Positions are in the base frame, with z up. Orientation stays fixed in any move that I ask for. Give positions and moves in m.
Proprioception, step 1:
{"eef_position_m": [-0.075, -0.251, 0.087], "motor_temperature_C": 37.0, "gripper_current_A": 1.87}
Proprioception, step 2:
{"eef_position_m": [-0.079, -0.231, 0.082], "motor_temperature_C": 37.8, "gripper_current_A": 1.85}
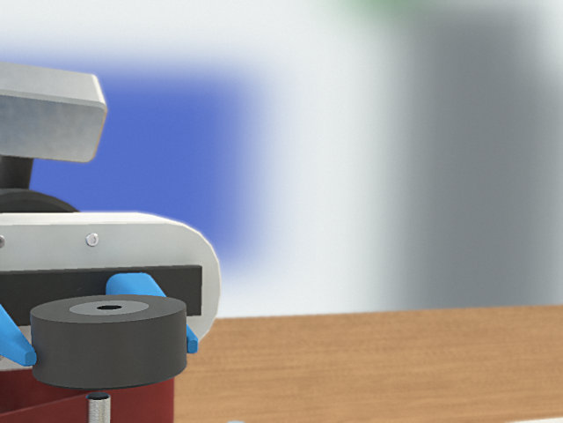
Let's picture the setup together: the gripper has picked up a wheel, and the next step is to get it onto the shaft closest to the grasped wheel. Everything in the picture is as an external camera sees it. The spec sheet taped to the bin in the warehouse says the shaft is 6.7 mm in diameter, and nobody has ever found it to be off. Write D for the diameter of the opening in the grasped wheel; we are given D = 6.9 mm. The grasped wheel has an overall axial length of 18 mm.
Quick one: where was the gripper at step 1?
[-0.075, -0.251, 0.087]

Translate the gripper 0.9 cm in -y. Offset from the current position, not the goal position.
[0.000, -0.009, 0.000]

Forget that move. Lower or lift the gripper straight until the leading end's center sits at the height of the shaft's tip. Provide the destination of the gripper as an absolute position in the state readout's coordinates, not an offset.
[-0.079, -0.231, 0.076]

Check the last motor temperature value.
37.8 C
